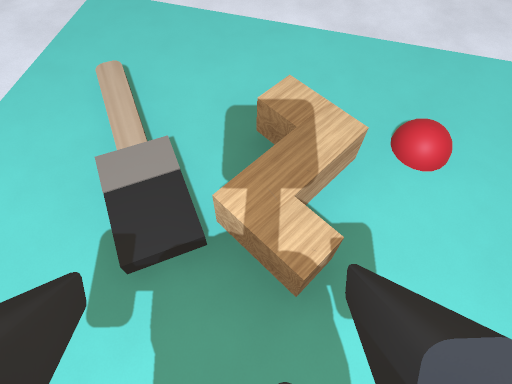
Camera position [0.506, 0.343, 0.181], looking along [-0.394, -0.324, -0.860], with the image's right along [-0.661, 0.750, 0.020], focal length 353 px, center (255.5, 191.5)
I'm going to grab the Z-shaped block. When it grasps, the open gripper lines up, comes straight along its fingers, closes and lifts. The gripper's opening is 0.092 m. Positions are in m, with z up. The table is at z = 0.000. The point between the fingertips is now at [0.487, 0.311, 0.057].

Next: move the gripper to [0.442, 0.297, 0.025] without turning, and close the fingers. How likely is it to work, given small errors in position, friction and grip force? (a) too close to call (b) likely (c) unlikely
a
